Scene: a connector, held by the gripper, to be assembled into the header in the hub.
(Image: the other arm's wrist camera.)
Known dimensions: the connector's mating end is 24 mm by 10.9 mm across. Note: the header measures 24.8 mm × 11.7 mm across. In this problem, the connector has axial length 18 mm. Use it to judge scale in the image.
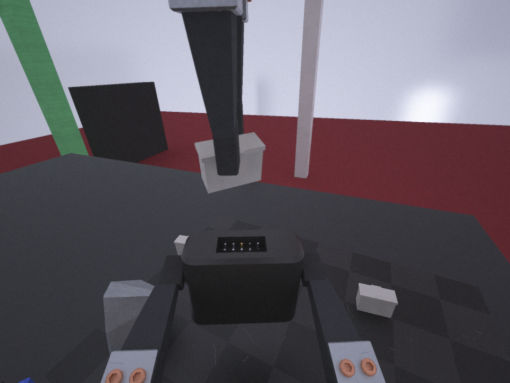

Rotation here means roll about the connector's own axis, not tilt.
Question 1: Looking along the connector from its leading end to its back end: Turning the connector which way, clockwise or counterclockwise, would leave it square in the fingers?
Counterclockwise

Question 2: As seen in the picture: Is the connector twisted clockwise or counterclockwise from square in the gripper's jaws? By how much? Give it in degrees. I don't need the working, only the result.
25 degrees counterclockwise

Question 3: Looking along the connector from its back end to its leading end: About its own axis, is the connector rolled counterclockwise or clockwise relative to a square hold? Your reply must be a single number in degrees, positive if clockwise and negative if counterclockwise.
-25

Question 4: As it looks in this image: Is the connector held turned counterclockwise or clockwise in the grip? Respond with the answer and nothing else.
Counterclockwise
